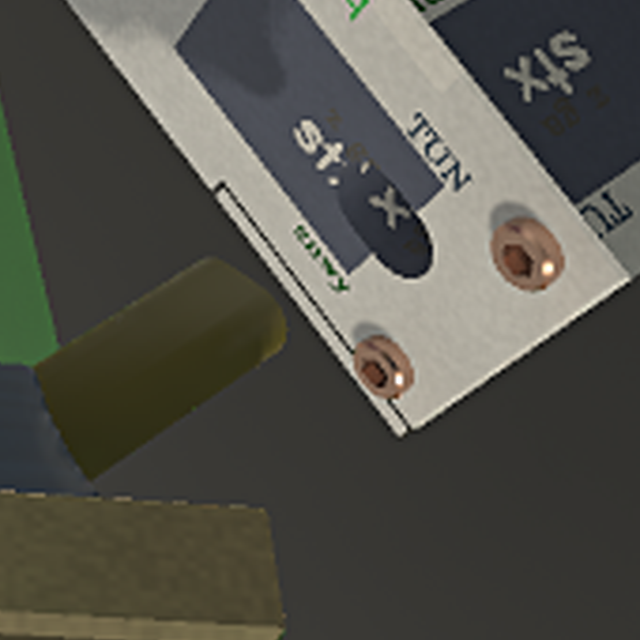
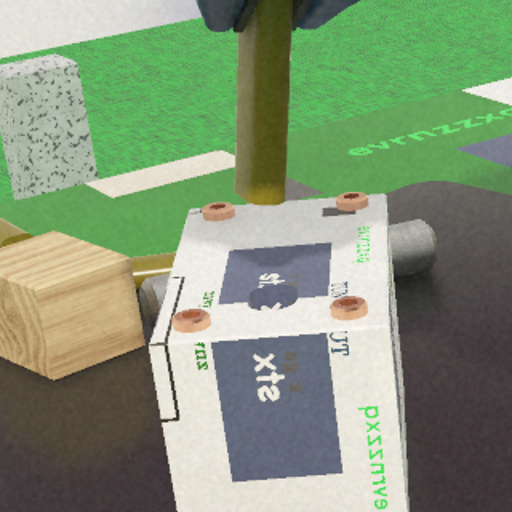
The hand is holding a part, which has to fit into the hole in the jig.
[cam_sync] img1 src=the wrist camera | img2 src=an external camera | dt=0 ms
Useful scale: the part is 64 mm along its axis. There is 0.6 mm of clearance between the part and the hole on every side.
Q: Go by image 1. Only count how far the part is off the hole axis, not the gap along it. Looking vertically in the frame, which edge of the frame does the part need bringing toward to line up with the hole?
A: The bottom edge
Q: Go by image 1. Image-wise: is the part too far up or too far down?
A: Too far up
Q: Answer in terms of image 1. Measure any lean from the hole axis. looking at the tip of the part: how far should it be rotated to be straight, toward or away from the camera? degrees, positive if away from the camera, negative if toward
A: -9°
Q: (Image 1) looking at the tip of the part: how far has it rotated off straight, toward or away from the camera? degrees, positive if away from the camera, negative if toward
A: +9°
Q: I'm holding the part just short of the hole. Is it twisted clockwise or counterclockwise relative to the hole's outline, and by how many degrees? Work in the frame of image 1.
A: Counterclockwise, 24 degrees.
